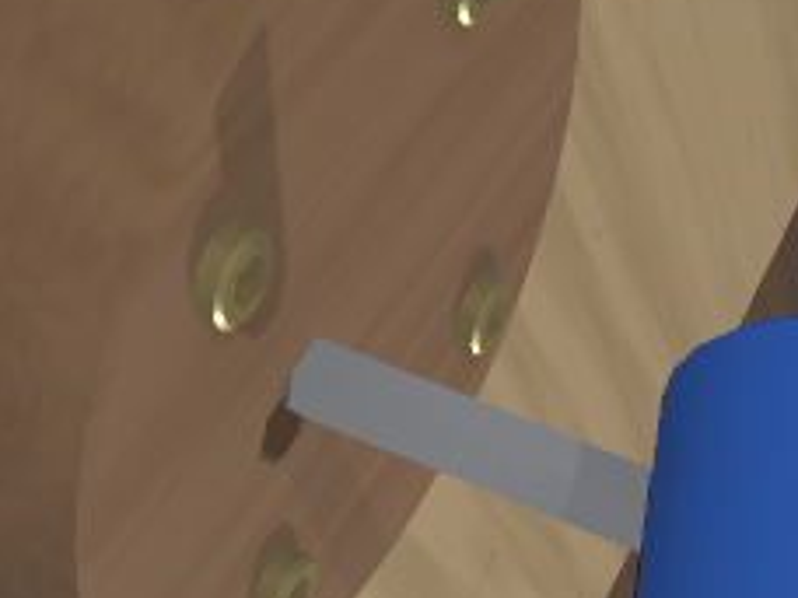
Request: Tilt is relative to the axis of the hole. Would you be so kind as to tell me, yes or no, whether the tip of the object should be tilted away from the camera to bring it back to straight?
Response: No
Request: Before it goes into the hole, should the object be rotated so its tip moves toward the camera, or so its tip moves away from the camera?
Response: It should be rotated so its tip moves toward the camera.
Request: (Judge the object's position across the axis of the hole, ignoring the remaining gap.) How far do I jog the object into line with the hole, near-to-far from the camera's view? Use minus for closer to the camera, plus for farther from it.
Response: +5.2 mm
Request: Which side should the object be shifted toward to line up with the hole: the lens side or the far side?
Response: the far side
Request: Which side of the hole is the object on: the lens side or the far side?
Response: the lens side
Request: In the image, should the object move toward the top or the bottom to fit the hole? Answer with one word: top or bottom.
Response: bottom
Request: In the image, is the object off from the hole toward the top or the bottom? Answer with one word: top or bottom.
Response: top
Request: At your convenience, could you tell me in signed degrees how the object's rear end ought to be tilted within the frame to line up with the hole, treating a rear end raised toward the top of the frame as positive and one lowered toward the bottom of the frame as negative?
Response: -1.6°
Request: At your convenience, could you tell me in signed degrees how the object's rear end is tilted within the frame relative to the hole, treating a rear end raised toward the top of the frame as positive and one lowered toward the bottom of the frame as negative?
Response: +1.6°
